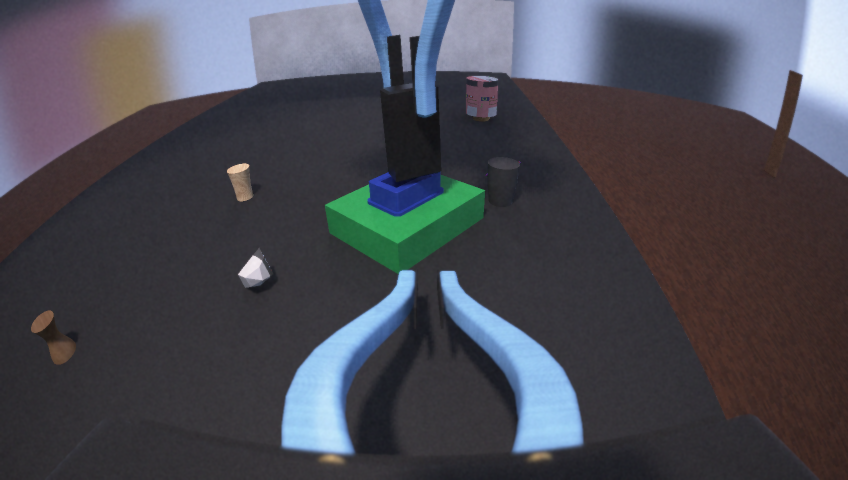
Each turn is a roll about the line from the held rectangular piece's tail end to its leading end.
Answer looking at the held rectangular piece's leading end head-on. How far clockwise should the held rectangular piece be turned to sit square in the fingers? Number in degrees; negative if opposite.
+20
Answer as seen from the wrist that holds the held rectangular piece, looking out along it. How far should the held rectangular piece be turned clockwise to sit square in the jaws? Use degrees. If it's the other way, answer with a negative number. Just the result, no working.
-20
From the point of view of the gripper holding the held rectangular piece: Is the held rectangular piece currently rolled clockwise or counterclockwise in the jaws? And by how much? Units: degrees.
Clockwise, 20°
